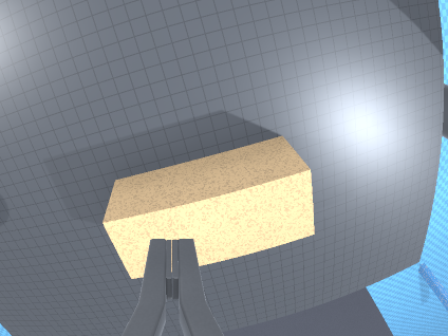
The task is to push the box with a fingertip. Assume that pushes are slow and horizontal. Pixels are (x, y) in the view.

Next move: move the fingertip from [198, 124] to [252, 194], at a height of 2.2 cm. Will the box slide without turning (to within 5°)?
No.
